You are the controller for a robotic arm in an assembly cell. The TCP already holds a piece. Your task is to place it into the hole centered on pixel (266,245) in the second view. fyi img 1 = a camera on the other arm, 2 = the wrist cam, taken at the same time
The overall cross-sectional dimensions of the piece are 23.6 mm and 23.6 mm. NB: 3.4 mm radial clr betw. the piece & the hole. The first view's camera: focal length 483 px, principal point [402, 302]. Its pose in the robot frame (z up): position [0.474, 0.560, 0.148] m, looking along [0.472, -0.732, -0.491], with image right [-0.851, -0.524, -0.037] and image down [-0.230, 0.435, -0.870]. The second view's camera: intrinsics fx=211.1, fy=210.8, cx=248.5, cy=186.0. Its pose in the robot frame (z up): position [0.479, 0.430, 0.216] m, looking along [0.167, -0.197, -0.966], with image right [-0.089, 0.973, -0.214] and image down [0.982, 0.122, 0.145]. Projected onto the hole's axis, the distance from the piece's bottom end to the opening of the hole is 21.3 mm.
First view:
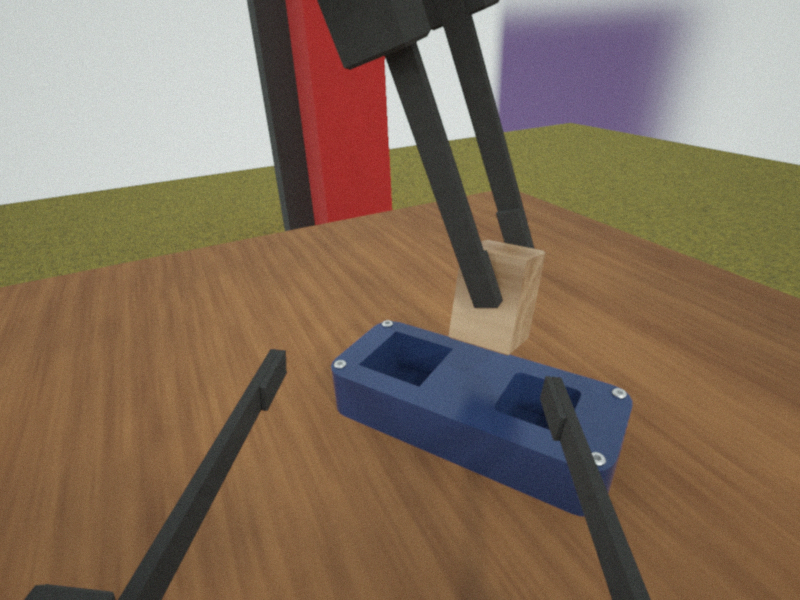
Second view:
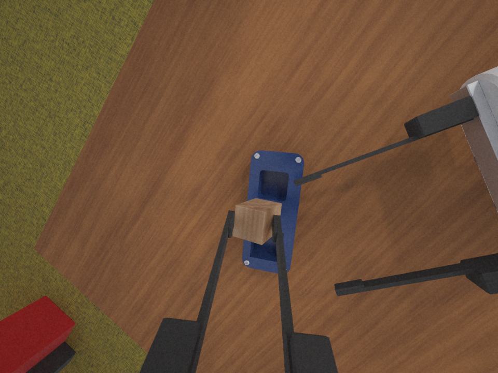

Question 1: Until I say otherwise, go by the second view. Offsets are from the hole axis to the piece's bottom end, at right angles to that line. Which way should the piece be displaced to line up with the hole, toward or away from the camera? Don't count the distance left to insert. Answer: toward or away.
away
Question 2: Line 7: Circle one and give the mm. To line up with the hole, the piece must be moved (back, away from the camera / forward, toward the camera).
Back, away from the camera, 36.5 mm
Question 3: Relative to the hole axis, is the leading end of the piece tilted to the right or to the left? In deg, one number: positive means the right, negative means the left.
+15
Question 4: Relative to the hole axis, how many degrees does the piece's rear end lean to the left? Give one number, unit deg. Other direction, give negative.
+15
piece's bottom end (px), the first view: [489, 338]
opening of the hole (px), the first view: [406, 356]
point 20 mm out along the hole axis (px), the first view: [405, 317]
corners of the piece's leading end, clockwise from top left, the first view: [450, 338], [473, 324], [526, 339], [507, 355]
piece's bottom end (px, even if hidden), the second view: [267, 214]
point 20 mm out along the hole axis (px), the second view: [263, 254]
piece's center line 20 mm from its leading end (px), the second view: [257, 219]
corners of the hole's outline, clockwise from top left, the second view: [252, 227], [284, 233], [280, 262], [249, 256]
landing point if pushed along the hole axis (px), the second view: [270, 207]
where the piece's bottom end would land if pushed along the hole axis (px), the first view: [486, 382]
